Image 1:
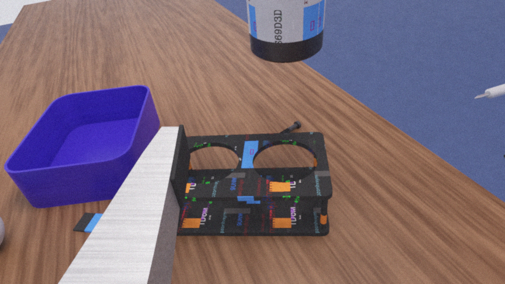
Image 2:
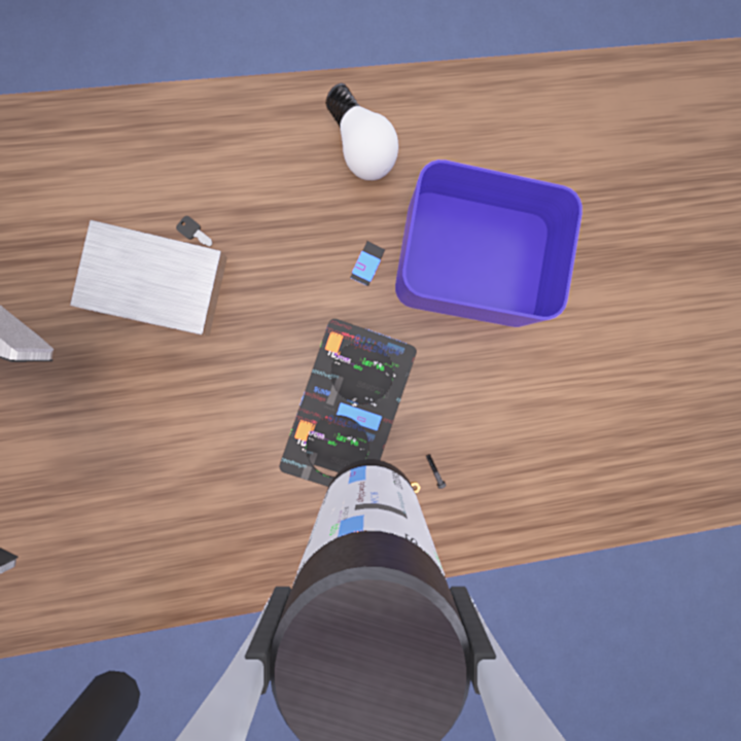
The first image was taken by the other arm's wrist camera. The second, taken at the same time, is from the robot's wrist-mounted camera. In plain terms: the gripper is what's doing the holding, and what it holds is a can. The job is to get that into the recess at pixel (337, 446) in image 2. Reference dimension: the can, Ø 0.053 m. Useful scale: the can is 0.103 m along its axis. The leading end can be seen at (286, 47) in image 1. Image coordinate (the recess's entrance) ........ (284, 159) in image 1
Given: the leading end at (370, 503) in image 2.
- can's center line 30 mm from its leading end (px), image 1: (285, 5)
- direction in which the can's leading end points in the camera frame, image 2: [0.00, 0.00, 1.00]

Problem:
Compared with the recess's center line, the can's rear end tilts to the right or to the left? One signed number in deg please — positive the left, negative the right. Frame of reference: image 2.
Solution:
3.6

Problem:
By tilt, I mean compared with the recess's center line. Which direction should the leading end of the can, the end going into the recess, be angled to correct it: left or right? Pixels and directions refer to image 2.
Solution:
left
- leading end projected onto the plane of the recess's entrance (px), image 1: (288, 141)
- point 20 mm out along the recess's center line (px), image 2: (336, 452)

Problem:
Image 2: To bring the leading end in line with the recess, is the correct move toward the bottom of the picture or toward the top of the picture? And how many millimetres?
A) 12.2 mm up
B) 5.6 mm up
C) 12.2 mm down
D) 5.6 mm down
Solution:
A

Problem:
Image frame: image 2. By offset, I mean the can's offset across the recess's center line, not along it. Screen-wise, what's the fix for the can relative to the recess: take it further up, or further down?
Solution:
Take it further up on the screen.
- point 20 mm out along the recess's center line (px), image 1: (283, 141)

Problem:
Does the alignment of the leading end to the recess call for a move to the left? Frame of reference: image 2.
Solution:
yes

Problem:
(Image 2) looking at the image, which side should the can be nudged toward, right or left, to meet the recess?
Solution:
left
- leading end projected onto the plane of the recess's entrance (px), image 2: (364, 460)

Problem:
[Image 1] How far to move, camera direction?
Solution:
25.9 mm toward the camera.

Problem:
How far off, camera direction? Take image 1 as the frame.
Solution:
25.9 mm too far from the camera.
